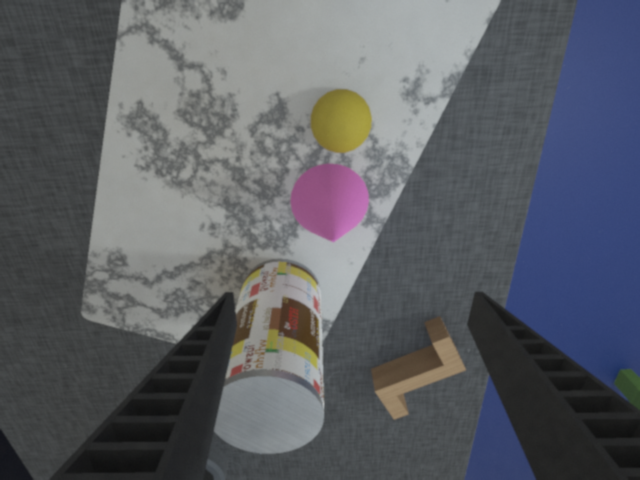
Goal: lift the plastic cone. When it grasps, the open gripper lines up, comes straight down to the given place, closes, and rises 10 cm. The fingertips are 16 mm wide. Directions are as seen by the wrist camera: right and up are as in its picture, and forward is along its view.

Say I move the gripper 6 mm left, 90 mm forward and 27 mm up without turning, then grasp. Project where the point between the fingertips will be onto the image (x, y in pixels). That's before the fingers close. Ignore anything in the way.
(330, 239)

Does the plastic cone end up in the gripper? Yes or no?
Yes

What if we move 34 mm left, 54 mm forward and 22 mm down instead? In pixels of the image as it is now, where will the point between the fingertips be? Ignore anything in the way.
(280, 332)

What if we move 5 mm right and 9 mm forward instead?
(363, 304)

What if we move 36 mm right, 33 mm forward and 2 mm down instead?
(423, 300)

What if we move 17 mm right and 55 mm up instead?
(397, 164)
